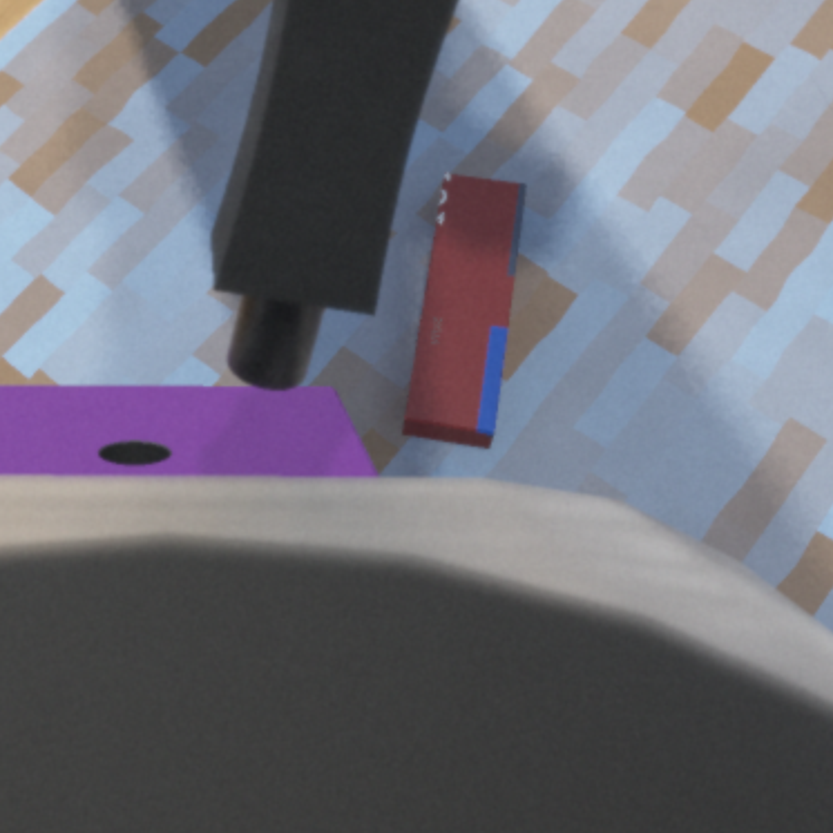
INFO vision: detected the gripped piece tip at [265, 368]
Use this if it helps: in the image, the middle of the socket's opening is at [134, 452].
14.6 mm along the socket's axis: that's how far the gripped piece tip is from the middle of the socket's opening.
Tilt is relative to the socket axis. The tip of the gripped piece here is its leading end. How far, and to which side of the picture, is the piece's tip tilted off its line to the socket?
10° to the left
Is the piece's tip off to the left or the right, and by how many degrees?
The left, 10°
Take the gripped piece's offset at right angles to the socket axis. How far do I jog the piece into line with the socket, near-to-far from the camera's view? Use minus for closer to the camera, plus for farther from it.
+23.6 mm
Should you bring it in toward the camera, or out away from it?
Out away from it
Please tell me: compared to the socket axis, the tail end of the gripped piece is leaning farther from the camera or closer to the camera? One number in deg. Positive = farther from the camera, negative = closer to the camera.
-16
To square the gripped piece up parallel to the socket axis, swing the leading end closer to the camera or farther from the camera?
closer
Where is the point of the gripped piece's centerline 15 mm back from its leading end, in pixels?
[318, 161]
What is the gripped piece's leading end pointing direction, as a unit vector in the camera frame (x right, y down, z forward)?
[-0.18, 0.82, 0.54]
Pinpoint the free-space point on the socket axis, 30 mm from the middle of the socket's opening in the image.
[134, 103]
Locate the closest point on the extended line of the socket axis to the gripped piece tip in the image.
[134, 290]
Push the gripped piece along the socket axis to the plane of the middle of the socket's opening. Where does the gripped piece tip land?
[259, 568]
